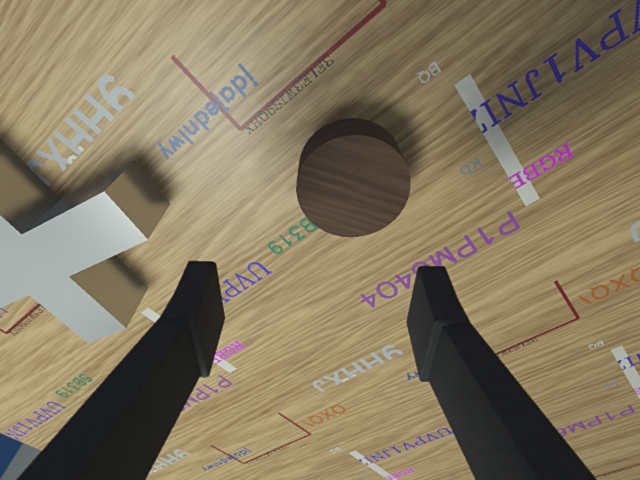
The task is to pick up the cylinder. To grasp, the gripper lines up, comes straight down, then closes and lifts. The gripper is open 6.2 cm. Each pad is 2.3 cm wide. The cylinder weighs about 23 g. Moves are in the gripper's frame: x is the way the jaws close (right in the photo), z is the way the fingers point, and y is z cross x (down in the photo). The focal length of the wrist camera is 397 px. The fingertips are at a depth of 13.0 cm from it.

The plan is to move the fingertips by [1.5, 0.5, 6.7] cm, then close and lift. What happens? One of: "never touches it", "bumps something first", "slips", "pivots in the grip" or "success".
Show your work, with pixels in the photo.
Open fingertips: [283, 203] and [414, 206]
Their height above the table: 0.9 cm
Way in: clear.
The fingers overlap it by 1.1 cm from their tips.
Width at the pads: 4.8 cm
Once gripped, the pads press on it about 5° from head-on.
Weight: about 23 g
Center of mass: [351, 179], 1.4 cm horizontally from the middle of where it's gripped
The pads can hold that.
Answer: success

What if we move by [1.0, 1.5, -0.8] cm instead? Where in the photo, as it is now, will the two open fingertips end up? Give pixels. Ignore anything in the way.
[250, 343] and [437, 347]

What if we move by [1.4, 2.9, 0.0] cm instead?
[268, 351] and [436, 354]

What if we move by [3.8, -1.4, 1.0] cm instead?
[338, 240] and [527, 245]
